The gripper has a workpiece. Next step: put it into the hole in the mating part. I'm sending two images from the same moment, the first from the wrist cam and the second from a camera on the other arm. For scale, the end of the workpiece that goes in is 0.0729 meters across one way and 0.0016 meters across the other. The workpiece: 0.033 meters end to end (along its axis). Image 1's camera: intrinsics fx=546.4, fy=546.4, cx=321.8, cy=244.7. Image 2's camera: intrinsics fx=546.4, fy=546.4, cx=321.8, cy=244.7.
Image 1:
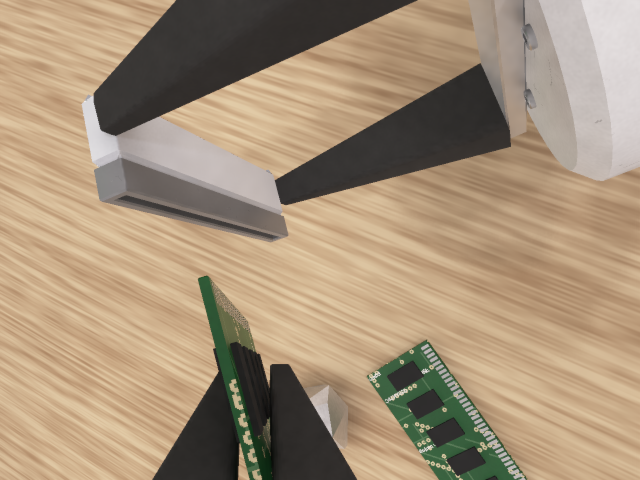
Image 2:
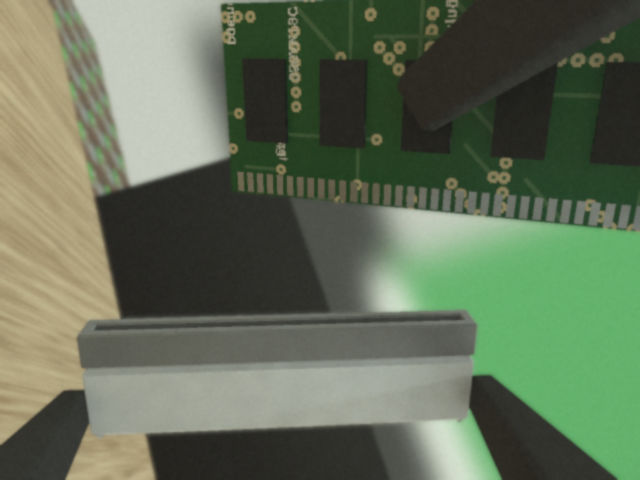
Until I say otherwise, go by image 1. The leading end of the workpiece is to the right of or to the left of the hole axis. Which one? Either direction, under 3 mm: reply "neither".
neither
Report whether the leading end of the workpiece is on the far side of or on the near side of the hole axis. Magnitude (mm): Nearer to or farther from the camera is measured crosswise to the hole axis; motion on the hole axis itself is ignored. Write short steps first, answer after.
Image 1: leading end at [230, 305], hole at [217, 223]
Image 2: leading end at [425, 209], hole at [282, 321]
Let g be the gap along the axis, d the offset away from image 1's camera, and s the offset to the right in image 1
s ≈ -1.3 mm
In image 1 it looks 17.4 mm out along the axis: 0.96 g + 0.28 d = 17.4
In image 2 it looks 24.4 mm across the axis (right is positive): -0.87 d - 0.48 s = 24.4
Solving: g = 26.1 mm, d = -27.3 mm
So: near side, 27.3 mm
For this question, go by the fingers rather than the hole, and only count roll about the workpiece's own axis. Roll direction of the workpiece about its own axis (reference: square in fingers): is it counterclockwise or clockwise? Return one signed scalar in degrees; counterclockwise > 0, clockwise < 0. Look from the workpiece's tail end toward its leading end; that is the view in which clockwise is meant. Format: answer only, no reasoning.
+4
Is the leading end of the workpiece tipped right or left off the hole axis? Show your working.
Leading end at [230, 305]
20 mm back along its center line: [255, 400]
If it were straight, that would be at [252, 401]
The difference has a component of 3.8 px right
At about 5.04 px/mm, that's 3.8 / 5.04 = 0.8 mm
Its tail end leans asin(0.8 / 20) = 2° that way, so its leading end points left
So: left
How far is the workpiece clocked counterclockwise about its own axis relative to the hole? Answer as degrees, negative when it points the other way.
-25
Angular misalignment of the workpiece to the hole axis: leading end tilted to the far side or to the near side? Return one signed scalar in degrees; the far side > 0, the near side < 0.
0
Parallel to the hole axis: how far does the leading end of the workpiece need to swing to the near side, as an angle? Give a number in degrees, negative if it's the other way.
0
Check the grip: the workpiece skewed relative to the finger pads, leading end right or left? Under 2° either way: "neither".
left
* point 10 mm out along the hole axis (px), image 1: [225, 258]
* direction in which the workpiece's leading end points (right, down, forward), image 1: [-0.29, -0.94, 0.20]
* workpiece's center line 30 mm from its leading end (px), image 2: [438, 17]
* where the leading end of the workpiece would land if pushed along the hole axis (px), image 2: [415, 347]
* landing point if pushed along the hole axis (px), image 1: [203, 190]
